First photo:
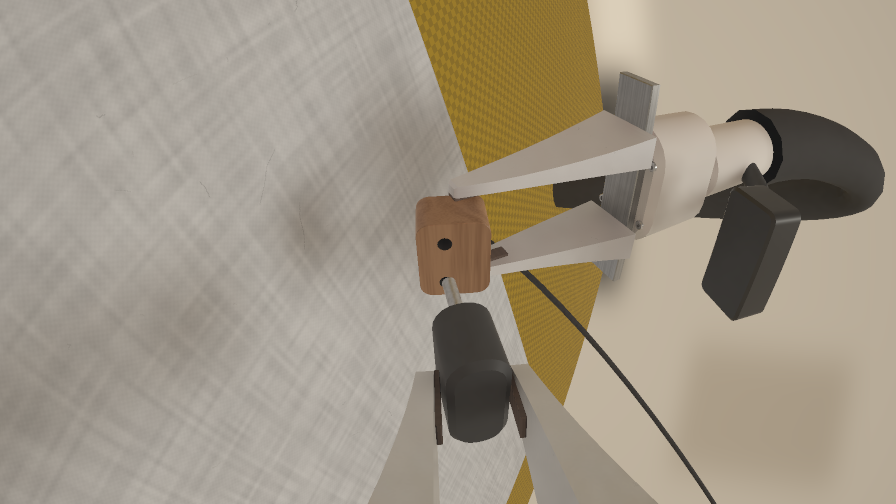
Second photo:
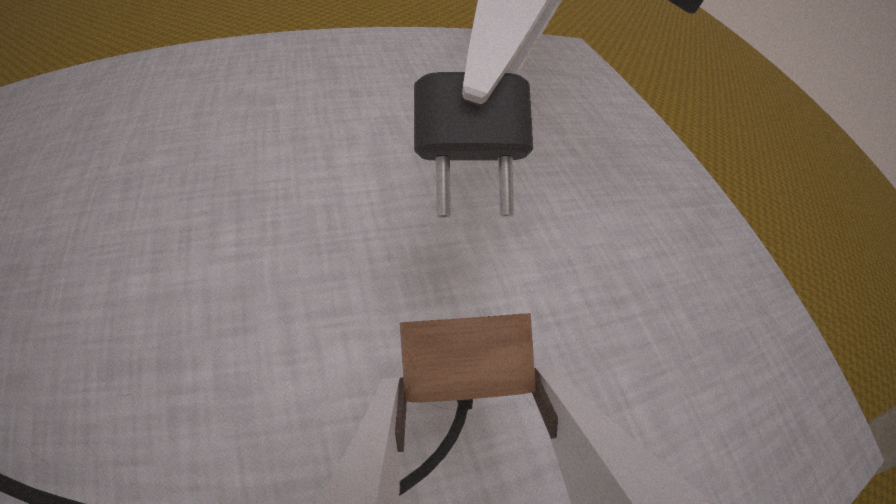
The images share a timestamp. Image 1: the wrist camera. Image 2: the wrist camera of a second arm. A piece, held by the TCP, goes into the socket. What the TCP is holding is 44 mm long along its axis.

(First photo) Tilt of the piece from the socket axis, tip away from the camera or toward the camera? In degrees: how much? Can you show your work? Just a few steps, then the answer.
Tip at (449, 304)
30 mm back along its center line: (469, 372)
If it were straight, that would be at (455, 377)
The difference has a component of 2.8 px toward the camera
At about 2.09 px/mm, that's 2.8 / 2.09 = 1.3 mm
Its rear end leans asin(1.3 / 30) = 2° that way, so its tip points away from the camera
Final answer: away, 2°
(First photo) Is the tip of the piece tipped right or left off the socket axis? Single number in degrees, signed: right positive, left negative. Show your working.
Tip at (449, 304)
30 mm back along its center line: (469, 372)
If it were straight, that would be at (455, 377)
The difference has a component of 14.0 px right
At about 3.54 px/mm, that's 14.0 / 3.54 = 4.0 mm
Its rear end leans asin(4.0 / 30) = 8° that way, so its tip points left
Final answer: -8
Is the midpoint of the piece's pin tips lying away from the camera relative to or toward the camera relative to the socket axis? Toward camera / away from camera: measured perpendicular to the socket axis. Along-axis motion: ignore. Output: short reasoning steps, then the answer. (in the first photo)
The first photo: tip at (449, 304), socket at (445, 263)
The second photo: tip at (475, 216), socket at (459, 318)
Let g be the gap along the axis, d the offset away from the first photo's camera, and s the offset to the right in the first photo
s ≈ 0.2 mm
In the first photo it looks 13.4 mm out along the axis: 0.63 g + 0.78 d = 13.4
In the second photo it looks 29.7 mm out along the axis: 1.0 g = 29.7
Solving: g = 29.7 mm, d = -6.8 mm
Final answer: toward
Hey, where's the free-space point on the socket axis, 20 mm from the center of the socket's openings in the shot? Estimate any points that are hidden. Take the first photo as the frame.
(448, 299)
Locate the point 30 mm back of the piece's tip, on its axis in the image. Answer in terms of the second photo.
(473, 120)
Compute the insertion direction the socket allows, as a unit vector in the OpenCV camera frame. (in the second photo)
[0.07, 0.99, -0.14]
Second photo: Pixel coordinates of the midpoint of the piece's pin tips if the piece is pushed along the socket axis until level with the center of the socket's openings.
(483, 316)
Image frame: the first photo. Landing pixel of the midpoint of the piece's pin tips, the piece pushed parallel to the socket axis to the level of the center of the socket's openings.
(445, 249)
